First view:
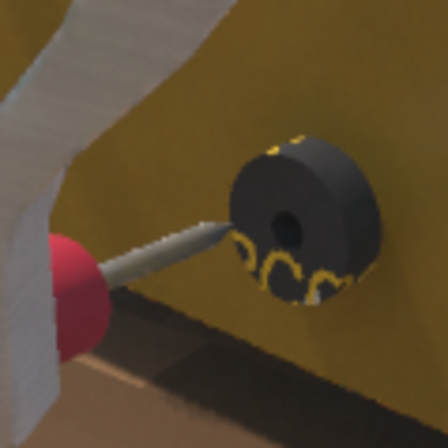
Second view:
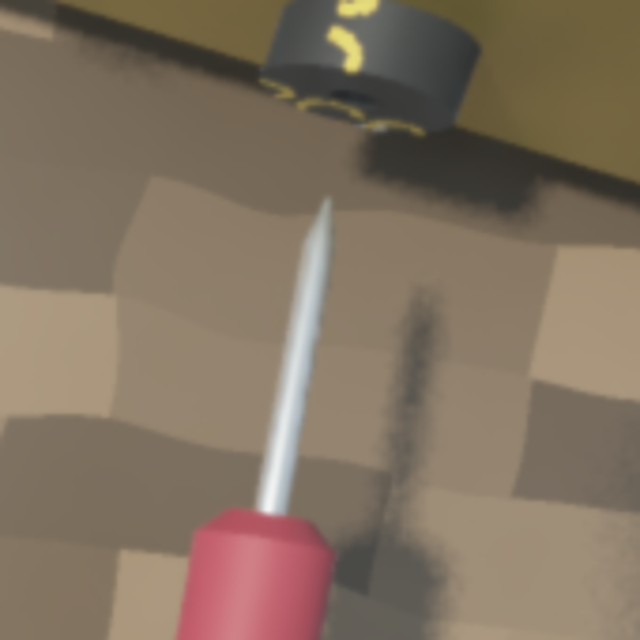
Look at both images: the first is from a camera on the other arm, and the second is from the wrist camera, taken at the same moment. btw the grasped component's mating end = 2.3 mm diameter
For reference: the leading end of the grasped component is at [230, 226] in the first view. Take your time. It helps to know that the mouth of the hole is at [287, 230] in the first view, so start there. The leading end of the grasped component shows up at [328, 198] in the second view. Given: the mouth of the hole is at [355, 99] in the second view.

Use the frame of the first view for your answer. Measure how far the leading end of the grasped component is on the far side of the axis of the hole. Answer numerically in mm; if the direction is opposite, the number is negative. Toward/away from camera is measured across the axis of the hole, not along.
-1.6
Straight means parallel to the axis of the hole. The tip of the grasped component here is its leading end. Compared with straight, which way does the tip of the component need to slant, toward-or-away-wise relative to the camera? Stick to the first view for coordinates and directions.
Toward the camera
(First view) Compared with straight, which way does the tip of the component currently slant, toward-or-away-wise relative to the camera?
Away from the camera
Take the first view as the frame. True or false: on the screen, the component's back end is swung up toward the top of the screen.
True
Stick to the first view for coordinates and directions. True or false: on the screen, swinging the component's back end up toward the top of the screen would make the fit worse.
True
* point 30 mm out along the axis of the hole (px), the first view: [62, 339]
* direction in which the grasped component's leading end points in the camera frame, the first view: [0.54, -0.39, 0.74]
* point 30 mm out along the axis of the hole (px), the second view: [221, 481]
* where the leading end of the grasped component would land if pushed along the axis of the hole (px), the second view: [366, 90]
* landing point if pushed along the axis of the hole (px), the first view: [287, 199]
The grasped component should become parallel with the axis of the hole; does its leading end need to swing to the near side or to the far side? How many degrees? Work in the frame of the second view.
near side, 5.8°
